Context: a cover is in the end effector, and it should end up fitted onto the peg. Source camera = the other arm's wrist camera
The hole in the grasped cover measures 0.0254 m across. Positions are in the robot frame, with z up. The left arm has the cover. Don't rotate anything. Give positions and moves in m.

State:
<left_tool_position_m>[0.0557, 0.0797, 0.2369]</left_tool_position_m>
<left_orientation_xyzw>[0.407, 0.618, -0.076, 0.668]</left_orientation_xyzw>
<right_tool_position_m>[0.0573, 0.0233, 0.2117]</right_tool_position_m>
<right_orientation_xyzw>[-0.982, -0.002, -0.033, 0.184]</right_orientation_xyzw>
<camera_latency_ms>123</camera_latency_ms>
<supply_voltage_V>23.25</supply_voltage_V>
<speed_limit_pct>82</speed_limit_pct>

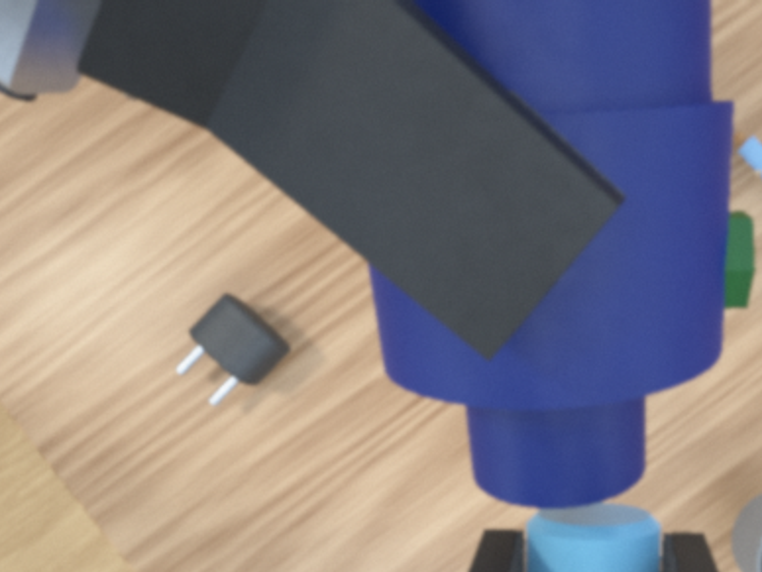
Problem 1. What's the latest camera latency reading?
123 ms
